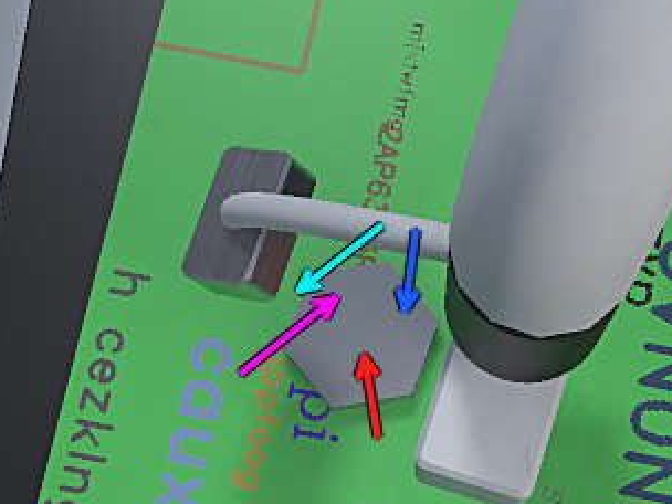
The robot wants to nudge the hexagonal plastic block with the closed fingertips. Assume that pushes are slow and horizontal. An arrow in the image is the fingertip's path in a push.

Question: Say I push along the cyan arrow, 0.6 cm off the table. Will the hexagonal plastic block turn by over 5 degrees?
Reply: Yes.
